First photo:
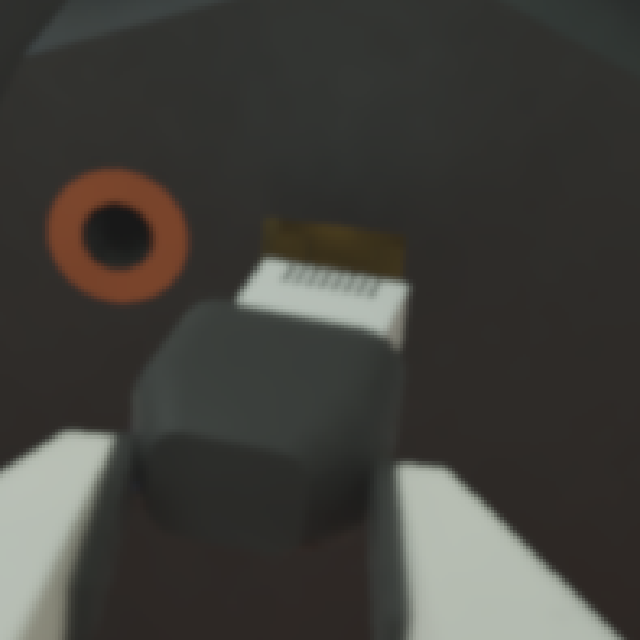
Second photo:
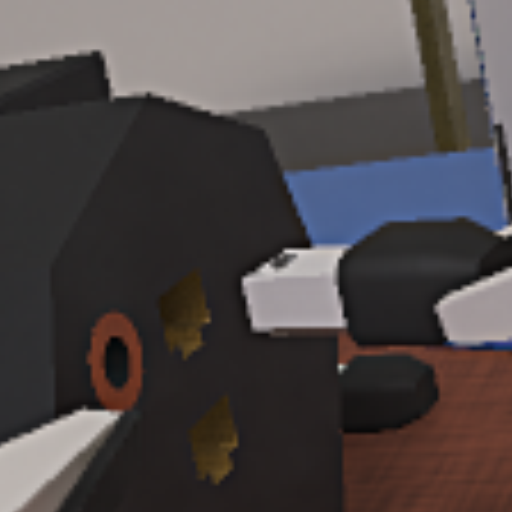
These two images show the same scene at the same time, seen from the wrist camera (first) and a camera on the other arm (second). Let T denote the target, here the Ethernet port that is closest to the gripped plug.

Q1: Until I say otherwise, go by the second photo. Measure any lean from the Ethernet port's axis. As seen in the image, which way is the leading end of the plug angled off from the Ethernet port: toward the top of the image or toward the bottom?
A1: top
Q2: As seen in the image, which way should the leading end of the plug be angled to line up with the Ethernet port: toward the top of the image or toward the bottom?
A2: bottom
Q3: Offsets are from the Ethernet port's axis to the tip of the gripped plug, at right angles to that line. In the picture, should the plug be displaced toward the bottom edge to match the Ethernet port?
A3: Yes
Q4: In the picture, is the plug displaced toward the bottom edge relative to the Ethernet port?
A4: No
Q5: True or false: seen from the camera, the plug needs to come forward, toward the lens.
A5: True
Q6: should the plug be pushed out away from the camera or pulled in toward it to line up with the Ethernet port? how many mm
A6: pulled in toward the camera, 1 mm
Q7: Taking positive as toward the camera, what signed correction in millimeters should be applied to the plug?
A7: +1 mm
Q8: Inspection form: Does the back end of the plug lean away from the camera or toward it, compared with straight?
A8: The back end leans 7° toward the camera.
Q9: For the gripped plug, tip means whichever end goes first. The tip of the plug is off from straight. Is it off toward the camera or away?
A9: away
